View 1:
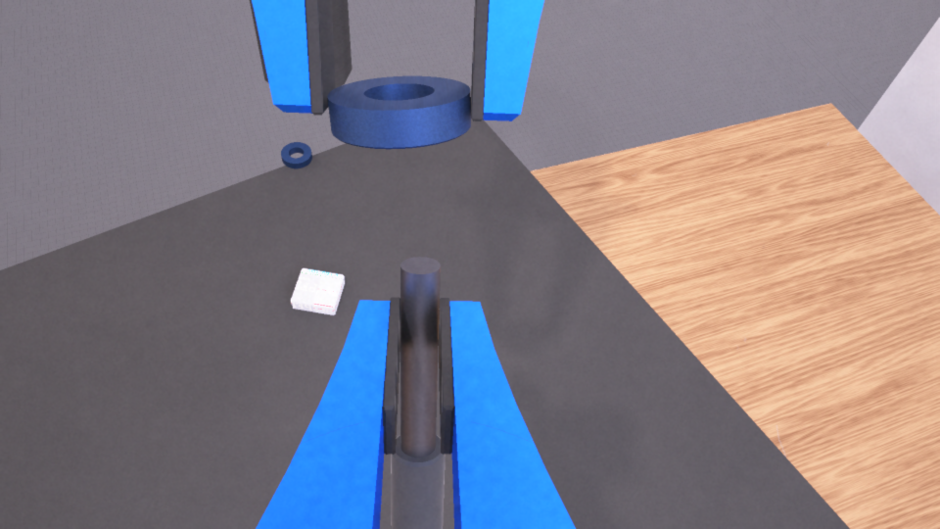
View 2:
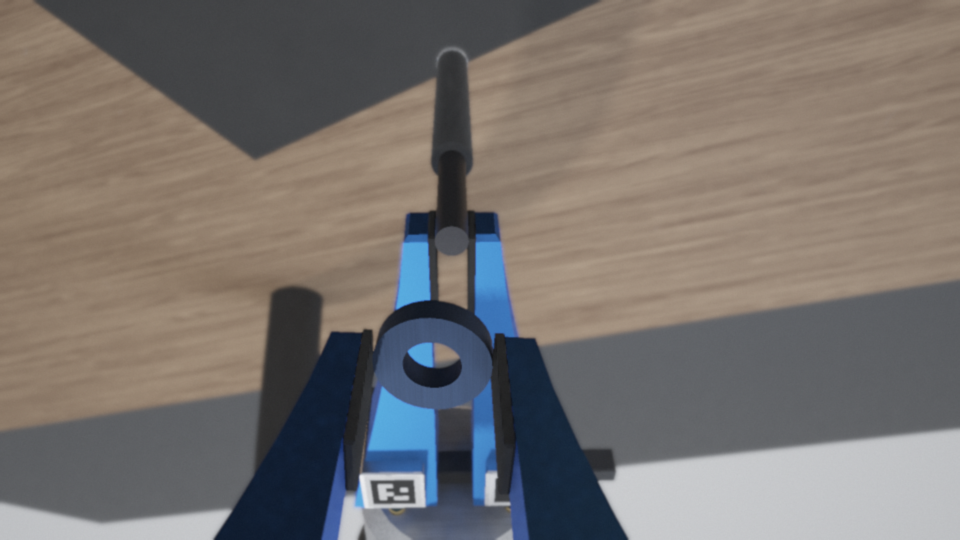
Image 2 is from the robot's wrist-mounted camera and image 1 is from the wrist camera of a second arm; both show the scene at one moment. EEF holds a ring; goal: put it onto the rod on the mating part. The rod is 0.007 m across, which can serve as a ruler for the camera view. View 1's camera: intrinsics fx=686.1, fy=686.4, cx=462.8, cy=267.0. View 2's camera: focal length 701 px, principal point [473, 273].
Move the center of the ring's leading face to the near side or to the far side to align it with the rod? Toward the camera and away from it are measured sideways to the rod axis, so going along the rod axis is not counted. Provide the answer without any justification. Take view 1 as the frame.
Far side
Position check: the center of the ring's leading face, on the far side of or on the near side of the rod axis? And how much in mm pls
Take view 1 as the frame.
Near side, 6.5 mm
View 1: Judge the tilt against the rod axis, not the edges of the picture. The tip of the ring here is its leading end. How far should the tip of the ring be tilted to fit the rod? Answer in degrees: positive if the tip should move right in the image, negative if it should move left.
-4°
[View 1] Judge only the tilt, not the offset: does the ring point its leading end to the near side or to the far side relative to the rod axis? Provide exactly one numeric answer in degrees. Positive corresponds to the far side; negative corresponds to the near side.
2
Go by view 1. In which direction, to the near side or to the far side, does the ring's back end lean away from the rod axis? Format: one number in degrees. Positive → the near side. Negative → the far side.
2
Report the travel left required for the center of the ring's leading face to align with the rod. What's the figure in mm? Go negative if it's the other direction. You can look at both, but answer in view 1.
-3.1
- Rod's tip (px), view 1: [420, 265]
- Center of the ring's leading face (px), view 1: [401, 128]
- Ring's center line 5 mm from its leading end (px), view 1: [399, 94]
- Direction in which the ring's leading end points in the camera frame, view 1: [0.03, 0.88, 0.47]
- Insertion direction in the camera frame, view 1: [-0.04, 0.90, 0.44]
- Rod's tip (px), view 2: [451, 241]
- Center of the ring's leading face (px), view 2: [434, 345]
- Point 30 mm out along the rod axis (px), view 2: [451, 330]
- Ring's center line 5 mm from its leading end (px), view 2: [432, 364]
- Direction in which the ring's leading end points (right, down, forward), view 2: [0.04, -0.56, 0.83]
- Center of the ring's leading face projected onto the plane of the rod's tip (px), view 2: [437, 268]
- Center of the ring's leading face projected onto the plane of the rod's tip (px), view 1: [401, 282]
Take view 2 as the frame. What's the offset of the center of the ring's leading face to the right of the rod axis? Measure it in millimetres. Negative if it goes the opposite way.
-2.8
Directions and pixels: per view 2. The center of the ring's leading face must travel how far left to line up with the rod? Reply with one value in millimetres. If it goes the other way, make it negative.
-2.8
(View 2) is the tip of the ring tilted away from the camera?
no
